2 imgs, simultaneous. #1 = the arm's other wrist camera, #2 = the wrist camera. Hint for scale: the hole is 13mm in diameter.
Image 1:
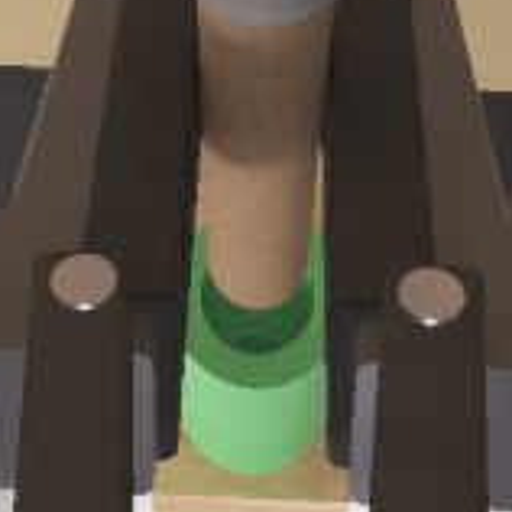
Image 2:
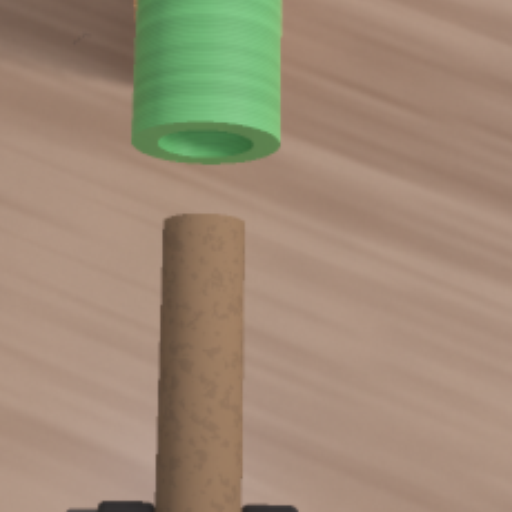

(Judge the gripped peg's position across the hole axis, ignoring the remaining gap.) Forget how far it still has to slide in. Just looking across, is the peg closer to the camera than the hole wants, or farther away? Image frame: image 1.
farther away
